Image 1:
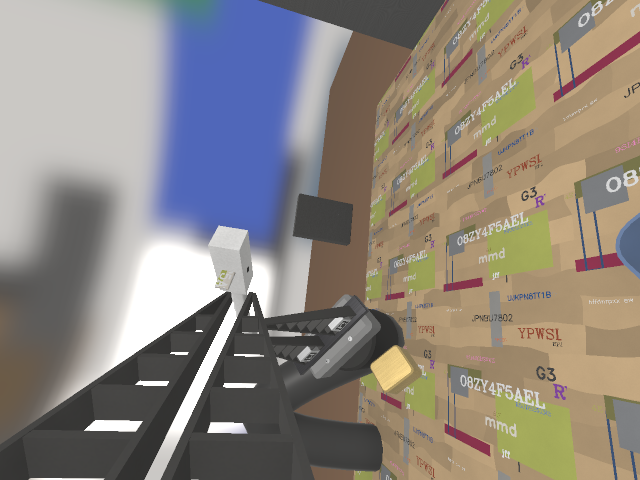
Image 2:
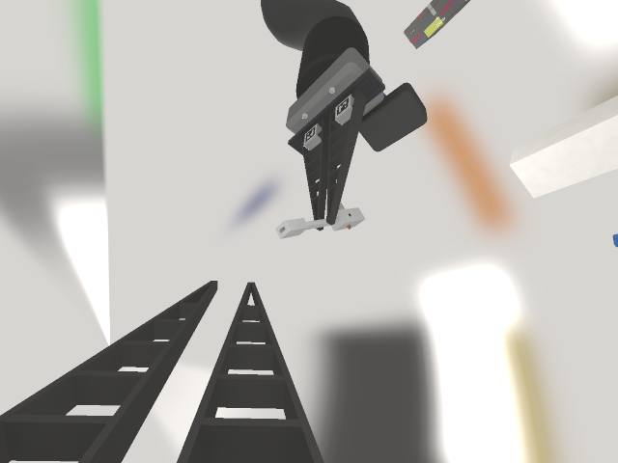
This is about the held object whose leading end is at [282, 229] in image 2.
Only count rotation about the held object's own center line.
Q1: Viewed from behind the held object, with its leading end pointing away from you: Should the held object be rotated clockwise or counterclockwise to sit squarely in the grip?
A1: counterclockwise
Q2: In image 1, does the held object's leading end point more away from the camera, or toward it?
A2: away
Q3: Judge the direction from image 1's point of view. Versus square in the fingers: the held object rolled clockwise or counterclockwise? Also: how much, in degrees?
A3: clockwise, 9°
